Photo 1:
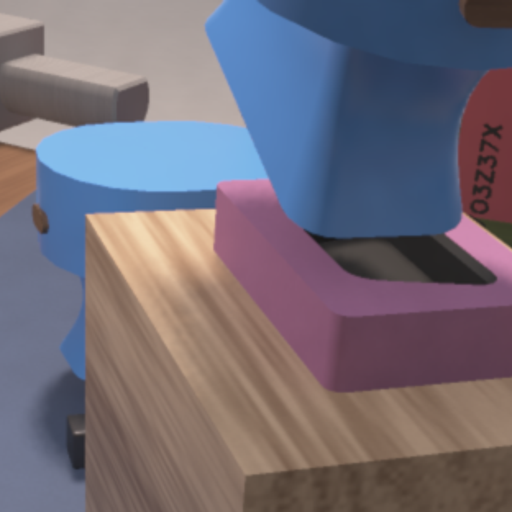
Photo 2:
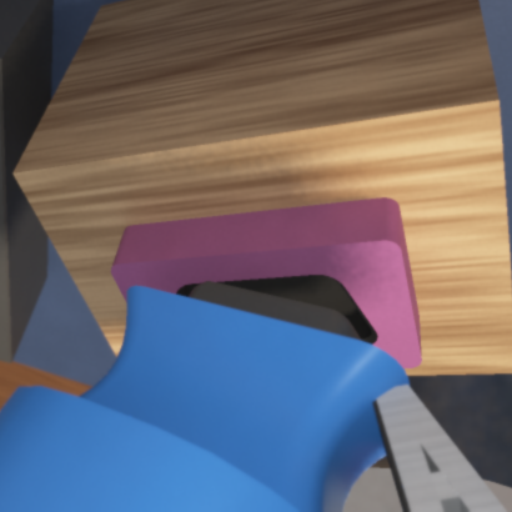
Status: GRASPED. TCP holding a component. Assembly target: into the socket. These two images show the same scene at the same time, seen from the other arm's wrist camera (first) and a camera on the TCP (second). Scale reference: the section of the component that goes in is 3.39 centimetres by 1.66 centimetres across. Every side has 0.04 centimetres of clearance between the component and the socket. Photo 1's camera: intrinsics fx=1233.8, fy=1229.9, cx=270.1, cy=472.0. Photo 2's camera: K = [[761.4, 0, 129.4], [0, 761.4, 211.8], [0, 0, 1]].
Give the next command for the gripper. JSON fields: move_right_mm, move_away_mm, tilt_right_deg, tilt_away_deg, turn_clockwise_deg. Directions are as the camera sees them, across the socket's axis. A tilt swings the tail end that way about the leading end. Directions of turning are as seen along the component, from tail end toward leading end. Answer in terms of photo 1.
{"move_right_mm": 9.7, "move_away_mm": -1.5, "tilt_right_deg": -9, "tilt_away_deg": 18, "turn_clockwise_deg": 0}
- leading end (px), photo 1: (315, 156)
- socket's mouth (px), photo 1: (379, 235)
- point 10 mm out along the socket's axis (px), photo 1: (388, 163)
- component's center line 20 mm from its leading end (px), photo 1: (353, 22)
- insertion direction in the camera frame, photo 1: [-0.08, 0.85, 0.52]
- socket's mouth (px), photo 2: (264, 316)
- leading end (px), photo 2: (279, 326)
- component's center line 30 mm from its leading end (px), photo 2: (187, 489)
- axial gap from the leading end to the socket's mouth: 9 mm
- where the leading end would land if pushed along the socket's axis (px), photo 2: (284, 283)
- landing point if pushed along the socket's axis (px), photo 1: (308, 224)
